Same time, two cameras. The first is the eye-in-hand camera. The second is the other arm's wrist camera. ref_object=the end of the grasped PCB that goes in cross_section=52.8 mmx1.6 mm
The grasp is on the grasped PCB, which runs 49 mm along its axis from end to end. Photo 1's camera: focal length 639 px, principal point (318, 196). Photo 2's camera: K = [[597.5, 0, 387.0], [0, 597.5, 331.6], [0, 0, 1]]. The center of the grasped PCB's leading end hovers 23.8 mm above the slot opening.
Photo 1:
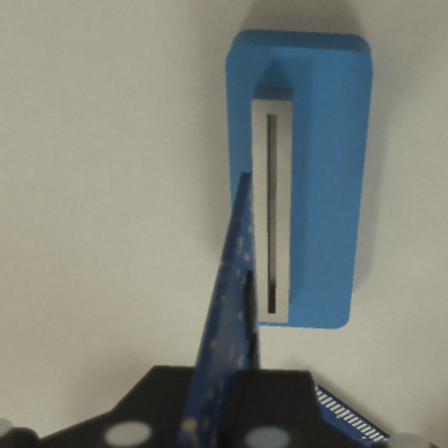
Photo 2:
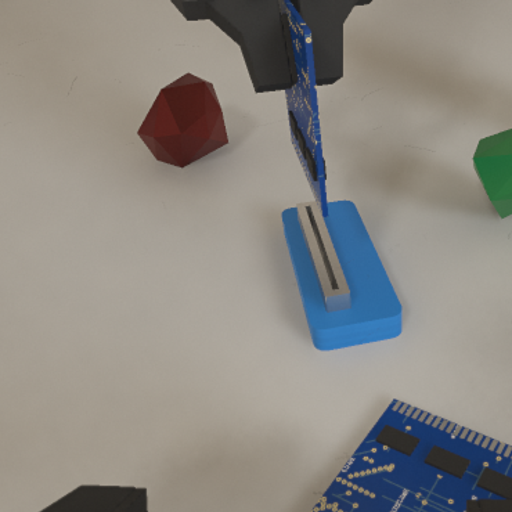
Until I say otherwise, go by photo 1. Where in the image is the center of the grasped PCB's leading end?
(253, 293)
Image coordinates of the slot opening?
(271, 224)
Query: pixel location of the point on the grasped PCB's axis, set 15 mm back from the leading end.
(242, 357)
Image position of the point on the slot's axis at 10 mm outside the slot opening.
(267, 254)
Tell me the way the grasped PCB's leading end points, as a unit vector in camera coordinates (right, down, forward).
[0.03, -0.57, 0.82]
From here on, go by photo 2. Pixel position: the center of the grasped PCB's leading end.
(308, 176)
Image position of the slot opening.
(320, 243)
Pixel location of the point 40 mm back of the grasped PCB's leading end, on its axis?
(292, 39)
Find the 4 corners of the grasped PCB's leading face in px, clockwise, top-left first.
(292, 143), (296, 142), (328, 216), (322, 217)
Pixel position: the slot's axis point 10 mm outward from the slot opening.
(317, 217)
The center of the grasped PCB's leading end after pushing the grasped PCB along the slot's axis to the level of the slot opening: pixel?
(315, 240)
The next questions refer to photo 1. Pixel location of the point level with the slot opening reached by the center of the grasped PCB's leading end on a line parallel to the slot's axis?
(265, 216)
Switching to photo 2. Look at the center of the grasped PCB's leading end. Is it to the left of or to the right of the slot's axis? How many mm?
left, 1.5 mm
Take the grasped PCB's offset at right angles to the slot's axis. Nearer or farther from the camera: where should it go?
nearer
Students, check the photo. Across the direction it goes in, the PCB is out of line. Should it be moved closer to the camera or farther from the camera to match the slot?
Closer
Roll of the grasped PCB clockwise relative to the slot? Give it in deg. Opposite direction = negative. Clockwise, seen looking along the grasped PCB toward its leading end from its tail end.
-1
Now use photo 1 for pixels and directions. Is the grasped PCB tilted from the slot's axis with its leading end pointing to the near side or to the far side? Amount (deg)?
0 degrees
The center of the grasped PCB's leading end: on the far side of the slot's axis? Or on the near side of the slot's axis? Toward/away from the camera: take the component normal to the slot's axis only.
near side
